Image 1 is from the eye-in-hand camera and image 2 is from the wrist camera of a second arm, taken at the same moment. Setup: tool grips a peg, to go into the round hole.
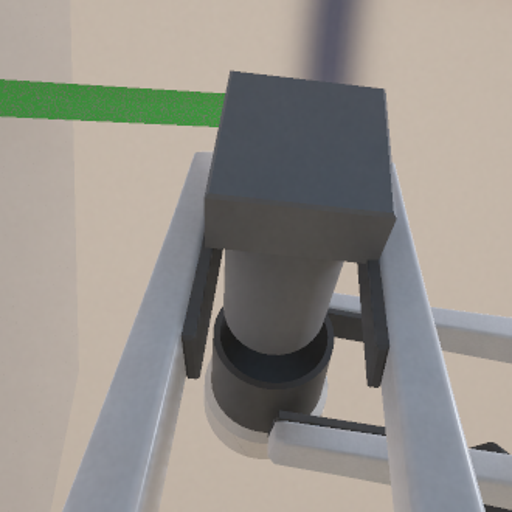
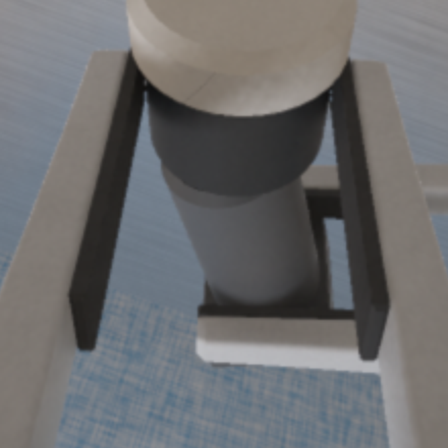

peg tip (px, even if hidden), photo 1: (274, 307)
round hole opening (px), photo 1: (274, 332)
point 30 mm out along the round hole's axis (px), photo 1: (288, 237)
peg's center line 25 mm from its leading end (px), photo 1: (285, 247)
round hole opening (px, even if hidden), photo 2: (237, 122)
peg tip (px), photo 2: (224, 143)
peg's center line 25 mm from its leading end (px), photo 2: (250, 226)
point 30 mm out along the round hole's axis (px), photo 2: (232, 227)
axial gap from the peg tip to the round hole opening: 6.2 mm
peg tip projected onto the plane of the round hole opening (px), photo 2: (225, 118)
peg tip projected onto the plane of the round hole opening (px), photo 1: (271, 324)

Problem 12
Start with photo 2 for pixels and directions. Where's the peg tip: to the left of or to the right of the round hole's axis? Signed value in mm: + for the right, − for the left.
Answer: -1.9

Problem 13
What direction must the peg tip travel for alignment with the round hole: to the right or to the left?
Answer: right

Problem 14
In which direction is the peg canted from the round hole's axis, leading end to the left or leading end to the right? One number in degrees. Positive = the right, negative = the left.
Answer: -11.8

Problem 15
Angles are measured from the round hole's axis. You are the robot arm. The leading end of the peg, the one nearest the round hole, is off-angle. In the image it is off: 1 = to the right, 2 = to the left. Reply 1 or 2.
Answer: 2

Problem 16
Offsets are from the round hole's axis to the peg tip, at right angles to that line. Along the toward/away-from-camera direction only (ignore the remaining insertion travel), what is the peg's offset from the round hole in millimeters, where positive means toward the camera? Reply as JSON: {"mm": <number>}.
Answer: {"mm": -0.7}

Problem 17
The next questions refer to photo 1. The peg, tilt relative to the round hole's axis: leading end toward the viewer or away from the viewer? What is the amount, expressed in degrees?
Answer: 11.8 deg away

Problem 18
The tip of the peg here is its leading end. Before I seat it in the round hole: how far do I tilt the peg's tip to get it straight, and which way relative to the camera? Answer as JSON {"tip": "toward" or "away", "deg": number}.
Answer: {"tip": "toward", "deg": 11.8}
